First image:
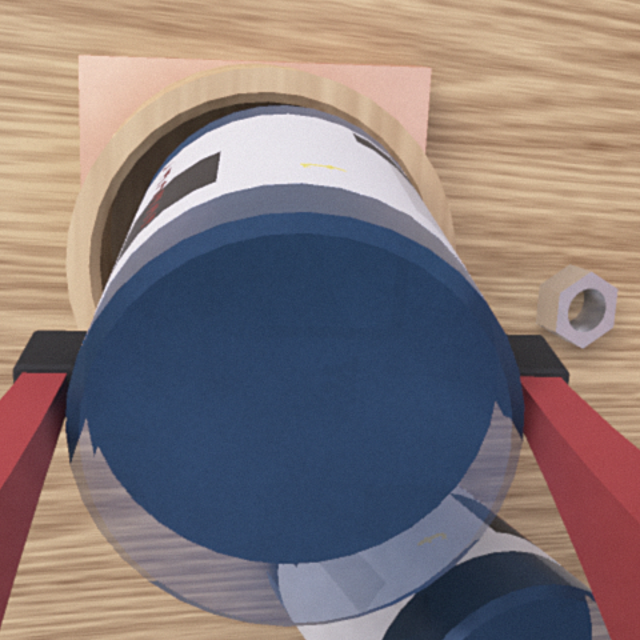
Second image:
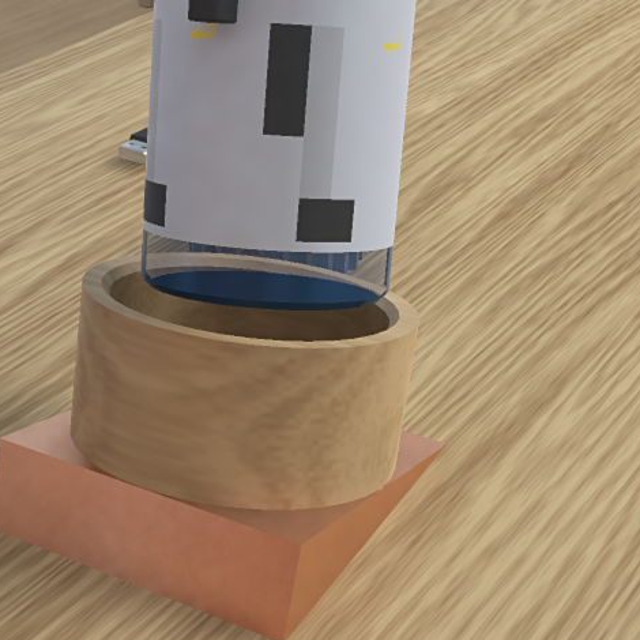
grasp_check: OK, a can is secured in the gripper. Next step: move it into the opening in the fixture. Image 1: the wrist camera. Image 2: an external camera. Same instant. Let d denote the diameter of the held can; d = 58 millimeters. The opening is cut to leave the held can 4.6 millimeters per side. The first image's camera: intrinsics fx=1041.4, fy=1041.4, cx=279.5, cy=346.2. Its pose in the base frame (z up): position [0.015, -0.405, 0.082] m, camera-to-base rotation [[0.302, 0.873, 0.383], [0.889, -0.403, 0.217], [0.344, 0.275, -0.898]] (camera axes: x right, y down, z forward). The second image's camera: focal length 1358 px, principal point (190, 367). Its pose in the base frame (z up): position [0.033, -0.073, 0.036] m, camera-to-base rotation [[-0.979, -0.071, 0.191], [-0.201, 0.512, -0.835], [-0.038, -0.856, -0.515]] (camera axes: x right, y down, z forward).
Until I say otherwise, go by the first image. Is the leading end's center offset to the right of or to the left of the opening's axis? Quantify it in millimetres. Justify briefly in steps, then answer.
Leading end at (280, 249), opening at (264, 269)
Gap along the axis ≈ 3.1 mm
Pushed straight in, it lands at (278, 246)
Its miss has a component of 14.7 px right
Scale that way ≈ 4.86 px/mm
Offset = 14.7 / 4.86 = 3.0 mm
Final answer: Right, 3.0 mm
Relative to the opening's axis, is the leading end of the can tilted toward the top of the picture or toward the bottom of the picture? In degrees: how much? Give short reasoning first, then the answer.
Leading end at (280, 249)
50 mm back along its center line: (287, 338)
If it were straight, that would be at (308, 311)
The difference has a component of 27.0 px toward the bottom of the picture
At about 6.16 px/mm, that's 27.0 / 6.16 = 4.4 mm
Its back end leans asin(4.4 / 50) = 5° that way, so its leading end points toward the top of the picture
Final answer: Up, 5°
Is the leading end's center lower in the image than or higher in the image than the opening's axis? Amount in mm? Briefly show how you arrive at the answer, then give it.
Leading end at (280, 249), opening at (264, 269)
Gap along the axis ≈ 3.1 mm
Pushed straight in, it lands at (278, 246)
Its miss has a component of 22.5 px toward the top of the picture
Scale that way ≈ 4.79 px/mm
Offset = 22.5 / 4.79 = 4.7 mm
Final answer: Higher, 4.7 mm
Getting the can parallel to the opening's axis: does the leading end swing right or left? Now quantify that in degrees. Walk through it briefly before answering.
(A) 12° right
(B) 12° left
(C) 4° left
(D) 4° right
Leading end at (280, 249)
50 mm back along its center line: (287, 338)
If it were straight, that would be at (308, 311)
The difference has a component of 20.4 px left
At about 6.36 px/mm, that's 20.4 / 6.36 = 3.2 mm
Its back end leans asin(3.2 / 50) = 4° that way, so its leading end points right
Final answer: C
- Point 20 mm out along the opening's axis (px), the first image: (272, 292)
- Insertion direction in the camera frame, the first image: [-0.09, -0.28, 0.96]
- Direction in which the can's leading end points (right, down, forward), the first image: [-0.02, -0.37, 0.93]
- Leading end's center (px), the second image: (263, 289)
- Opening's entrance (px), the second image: (250, 295)
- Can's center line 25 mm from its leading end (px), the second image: (271, 181)
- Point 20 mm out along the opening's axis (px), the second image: (260, 212)
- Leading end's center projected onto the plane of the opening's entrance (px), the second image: (262, 301)
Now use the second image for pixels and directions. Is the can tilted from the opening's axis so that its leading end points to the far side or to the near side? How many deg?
Near side, 5°
